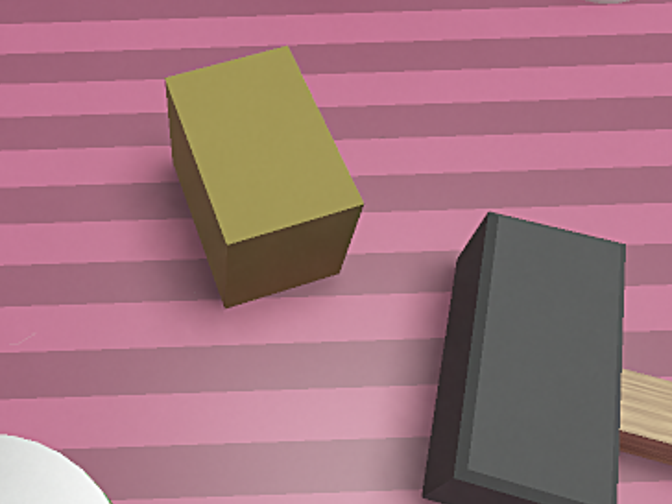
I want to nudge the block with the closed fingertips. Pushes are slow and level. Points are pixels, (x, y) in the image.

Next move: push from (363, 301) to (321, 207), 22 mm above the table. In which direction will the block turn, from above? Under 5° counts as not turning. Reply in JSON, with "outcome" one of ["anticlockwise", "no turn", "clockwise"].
{"outcome": "anticlockwise"}
